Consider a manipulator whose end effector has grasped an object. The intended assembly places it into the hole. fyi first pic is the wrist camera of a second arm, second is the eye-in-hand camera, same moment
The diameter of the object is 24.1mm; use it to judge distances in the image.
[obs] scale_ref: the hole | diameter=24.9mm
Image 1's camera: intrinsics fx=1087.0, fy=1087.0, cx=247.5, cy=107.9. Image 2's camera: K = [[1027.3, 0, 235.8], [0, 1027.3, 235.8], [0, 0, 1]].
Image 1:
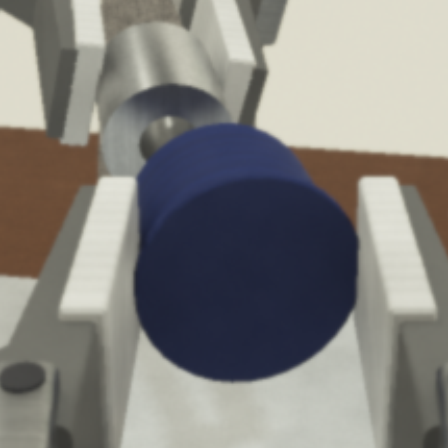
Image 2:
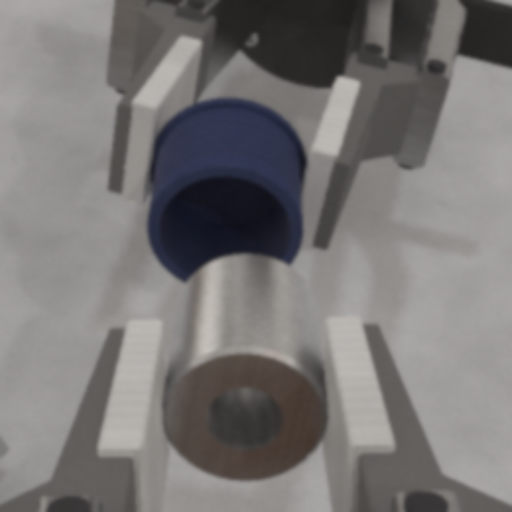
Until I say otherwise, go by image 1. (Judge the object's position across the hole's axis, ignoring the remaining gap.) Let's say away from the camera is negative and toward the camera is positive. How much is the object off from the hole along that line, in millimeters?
+2.6 mm

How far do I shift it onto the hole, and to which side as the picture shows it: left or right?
3.7 mm to the right

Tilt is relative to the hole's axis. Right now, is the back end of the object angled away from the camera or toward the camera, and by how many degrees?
Toward the camera, 7 degrees

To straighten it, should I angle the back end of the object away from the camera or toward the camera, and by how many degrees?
Away from the camera, 7 degrees

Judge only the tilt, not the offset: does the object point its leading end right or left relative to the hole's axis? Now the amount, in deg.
4 deg left

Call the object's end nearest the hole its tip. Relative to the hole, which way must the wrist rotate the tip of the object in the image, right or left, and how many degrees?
Right, 4 degrees
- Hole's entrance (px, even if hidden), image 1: [219, 209]
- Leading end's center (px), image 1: [169, 143]
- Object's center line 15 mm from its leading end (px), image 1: [160, 105]
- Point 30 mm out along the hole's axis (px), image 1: [189, 139]
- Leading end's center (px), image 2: [247, 317]
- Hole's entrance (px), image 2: [225, 232]
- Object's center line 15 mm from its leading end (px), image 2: [245, 368]
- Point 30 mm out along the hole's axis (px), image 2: [219, 335]
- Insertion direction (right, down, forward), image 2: [0.02, -0.57, 0.82]
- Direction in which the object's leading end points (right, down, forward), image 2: [0.02, -0.46, 0.89]
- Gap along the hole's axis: 25.8 mm
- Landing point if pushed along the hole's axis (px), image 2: [248, 230]
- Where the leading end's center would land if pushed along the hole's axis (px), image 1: [192, 204]
